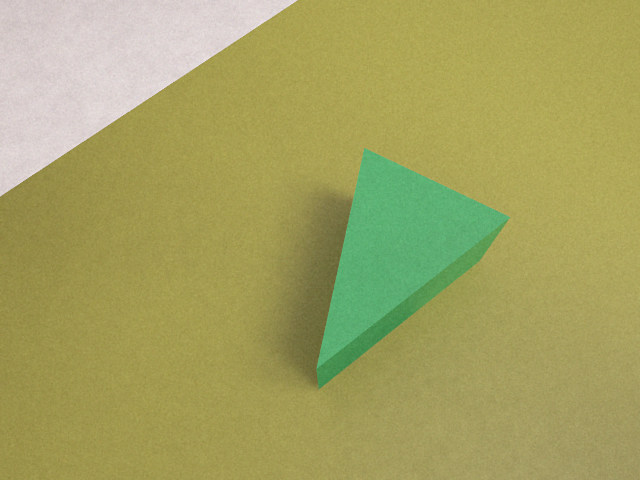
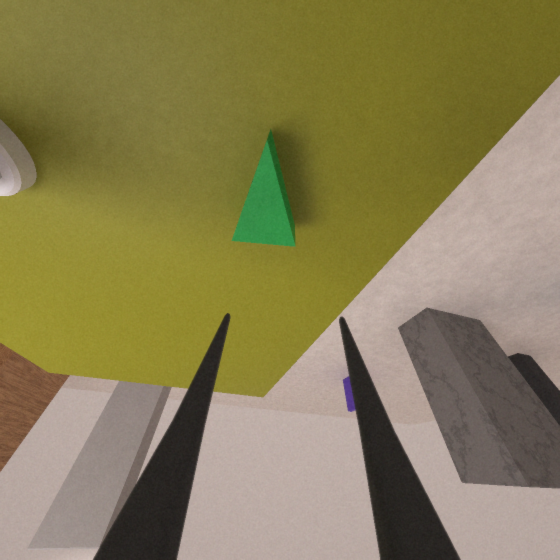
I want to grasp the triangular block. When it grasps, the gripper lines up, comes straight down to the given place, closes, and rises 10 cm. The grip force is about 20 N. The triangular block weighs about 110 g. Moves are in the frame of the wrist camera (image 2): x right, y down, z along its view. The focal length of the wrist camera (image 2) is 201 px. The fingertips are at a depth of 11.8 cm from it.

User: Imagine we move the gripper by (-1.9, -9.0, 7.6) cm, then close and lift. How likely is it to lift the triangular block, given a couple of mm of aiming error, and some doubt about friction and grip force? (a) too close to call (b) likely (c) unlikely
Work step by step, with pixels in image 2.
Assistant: Open fingertips: (229, 208) and (296, 209)
Their height above the table: 2.9 cm
Way in: clear.
The fingers overlap it by 1.2 cm from their tips.
Width at the pads: 4.4 cm
Once gripped, the pads press on it about 20° from head-on.
Weight: about 110 g
Center of mass: (266, 206), 0.2 cm horizontally from the middle of where it's gripped
The pads can hold that.
Answer: b

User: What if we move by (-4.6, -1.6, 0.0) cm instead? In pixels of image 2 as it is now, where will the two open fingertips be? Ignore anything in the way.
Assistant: (152, 288) and (260, 291)

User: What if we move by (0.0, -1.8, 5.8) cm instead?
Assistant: (246, 283) and (319, 285)

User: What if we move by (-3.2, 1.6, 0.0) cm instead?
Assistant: (175, 343) and (284, 346)

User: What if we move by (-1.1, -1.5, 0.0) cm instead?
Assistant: (210, 289) and (319, 292)

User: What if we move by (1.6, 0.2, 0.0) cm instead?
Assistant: (256, 318) and (366, 322)

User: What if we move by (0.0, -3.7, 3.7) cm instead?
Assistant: (241, 259) and (325, 261)

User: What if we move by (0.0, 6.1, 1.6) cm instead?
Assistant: (236, 401) and (332, 405)

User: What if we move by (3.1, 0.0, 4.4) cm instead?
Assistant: (281, 305) and (361, 307)
